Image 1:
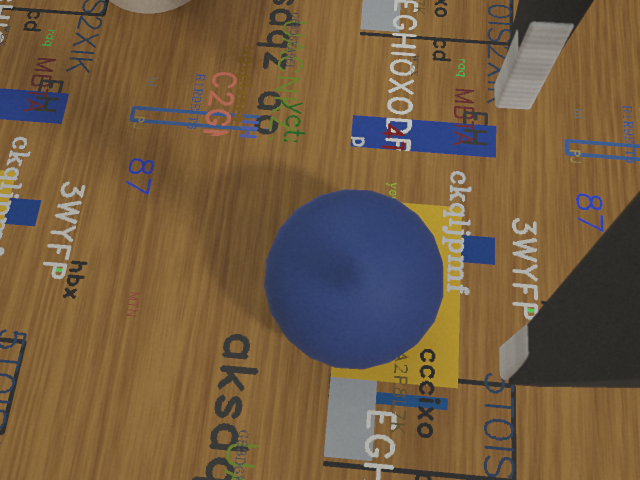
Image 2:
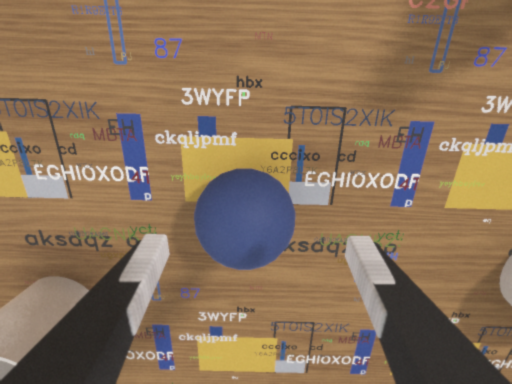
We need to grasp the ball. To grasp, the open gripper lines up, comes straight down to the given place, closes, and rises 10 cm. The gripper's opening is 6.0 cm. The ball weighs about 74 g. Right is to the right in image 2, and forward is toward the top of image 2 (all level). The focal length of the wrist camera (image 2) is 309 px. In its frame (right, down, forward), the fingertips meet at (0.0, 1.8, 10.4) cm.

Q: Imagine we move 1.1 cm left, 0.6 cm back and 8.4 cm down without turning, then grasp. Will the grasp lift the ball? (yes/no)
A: no

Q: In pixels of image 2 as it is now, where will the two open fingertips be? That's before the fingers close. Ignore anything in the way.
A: (189, 170) and (290, 171)

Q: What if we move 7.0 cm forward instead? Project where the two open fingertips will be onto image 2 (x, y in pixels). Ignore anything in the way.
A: (132, 3) and (382, 4)

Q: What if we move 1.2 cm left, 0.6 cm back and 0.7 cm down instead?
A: (142, 247) and (305, 249)

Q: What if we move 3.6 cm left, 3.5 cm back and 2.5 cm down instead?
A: (115, 274) and (245, 276)

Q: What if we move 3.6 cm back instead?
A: (179, 321) and (334, 323)

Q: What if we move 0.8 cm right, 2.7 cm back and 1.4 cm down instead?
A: (203, 278) and (347, 279)

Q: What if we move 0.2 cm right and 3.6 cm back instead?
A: (185, 321) and (339, 323)

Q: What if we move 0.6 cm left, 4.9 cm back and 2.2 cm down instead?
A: (181, 303) and (308, 304)
